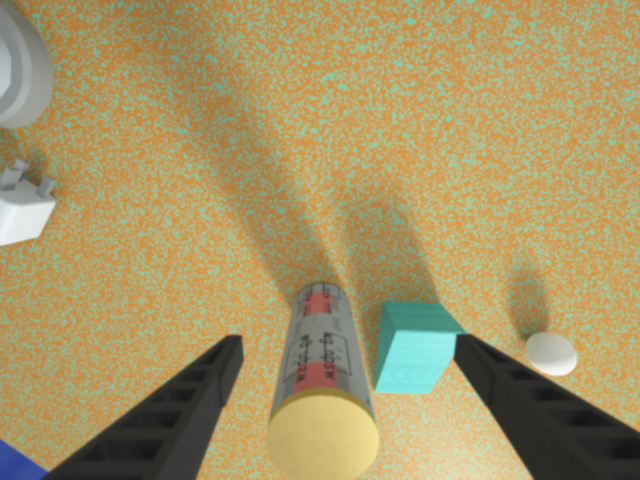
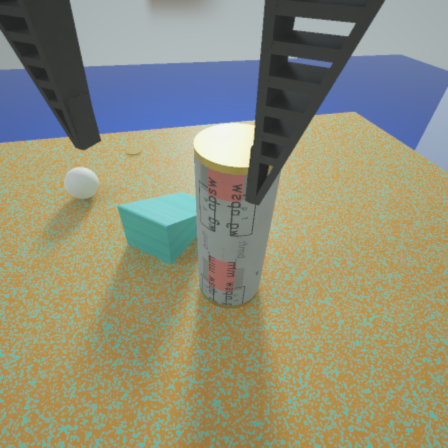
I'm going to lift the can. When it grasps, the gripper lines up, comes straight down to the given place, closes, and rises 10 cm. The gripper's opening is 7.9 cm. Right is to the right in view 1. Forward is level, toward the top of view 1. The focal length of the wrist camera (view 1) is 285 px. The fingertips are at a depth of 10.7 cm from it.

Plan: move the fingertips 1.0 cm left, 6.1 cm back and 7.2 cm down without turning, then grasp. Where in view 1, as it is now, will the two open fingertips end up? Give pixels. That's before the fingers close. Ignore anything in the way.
(263, 362) and (380, 361)

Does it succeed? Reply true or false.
true
